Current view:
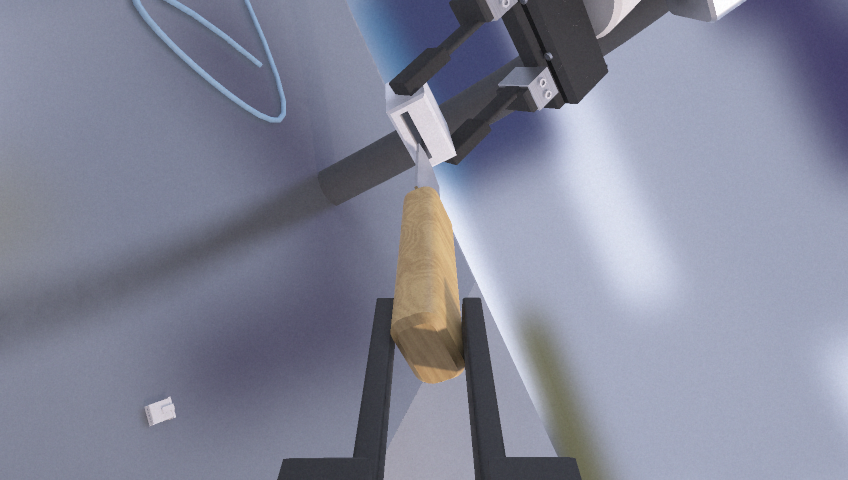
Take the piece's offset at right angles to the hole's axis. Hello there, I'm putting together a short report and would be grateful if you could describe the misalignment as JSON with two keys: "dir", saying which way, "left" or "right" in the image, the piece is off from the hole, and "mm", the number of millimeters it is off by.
{"dir": "right", "mm": 3.9}
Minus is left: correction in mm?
-3.9 mm
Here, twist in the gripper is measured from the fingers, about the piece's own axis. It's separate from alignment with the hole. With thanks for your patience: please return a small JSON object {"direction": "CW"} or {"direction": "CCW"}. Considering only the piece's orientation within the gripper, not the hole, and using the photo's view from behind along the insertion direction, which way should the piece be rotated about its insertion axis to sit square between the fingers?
{"direction": "CW"}
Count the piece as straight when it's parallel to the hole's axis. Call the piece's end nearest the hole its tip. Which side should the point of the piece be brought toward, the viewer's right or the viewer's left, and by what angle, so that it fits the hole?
The viewer's left, 4°
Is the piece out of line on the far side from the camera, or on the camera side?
On the far side from the camera, 11.1 mm.
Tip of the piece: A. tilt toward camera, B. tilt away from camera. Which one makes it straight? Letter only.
A
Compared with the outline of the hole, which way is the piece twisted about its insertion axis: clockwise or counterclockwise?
It's twisted clockwise.
